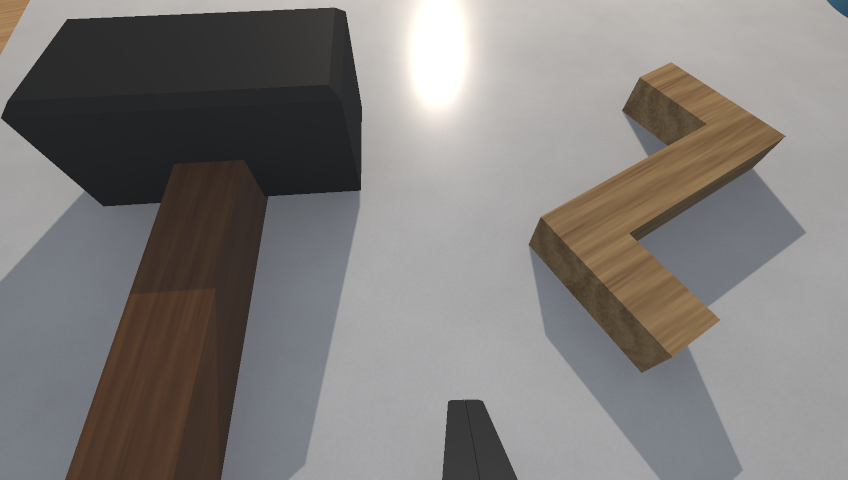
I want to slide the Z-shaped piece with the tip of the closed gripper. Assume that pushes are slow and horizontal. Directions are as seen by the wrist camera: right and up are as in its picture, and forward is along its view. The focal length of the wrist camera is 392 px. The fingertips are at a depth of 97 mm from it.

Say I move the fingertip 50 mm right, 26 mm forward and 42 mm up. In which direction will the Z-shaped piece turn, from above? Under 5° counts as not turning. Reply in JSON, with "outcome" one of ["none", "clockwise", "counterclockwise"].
{"outcome": "none"}

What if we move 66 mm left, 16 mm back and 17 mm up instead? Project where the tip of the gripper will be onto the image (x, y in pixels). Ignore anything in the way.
(153, 362)

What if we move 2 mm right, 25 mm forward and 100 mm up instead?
(464, 56)

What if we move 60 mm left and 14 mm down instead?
(223, 467)

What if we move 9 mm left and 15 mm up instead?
(429, 348)
